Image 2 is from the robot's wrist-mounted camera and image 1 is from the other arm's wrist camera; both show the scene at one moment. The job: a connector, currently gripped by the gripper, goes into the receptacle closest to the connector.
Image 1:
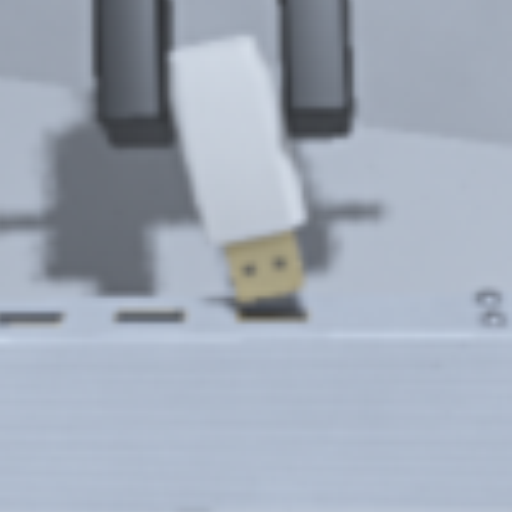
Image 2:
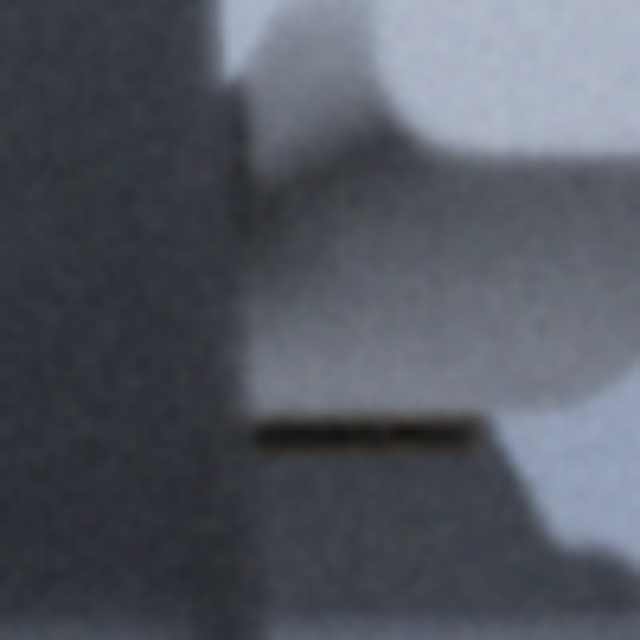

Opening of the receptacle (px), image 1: (272, 315)
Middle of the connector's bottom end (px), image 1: (271, 291)
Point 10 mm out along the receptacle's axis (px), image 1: (270, 262)
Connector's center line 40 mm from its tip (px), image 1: (218, 75)
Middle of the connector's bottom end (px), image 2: (315, 365)
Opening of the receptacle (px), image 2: (315, 386)
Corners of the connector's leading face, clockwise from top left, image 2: (157, 306), (465, 307), (471, 423), (160, 424)
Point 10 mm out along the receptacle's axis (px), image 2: (316, 337)
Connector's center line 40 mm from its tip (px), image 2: (583, 84)
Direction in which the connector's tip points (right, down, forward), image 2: [-0.18, 0.34, 0.92]
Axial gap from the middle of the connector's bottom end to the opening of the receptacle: 4.6 mm
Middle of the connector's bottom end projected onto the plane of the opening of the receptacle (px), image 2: (315, 386)
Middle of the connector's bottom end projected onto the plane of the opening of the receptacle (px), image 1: (272, 315)

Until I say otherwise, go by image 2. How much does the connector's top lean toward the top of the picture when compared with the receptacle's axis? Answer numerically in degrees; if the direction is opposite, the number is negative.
1.1

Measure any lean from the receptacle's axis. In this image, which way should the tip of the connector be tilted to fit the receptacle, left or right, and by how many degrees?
Right, 11.0 degrees

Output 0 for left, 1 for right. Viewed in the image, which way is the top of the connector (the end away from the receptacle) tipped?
1
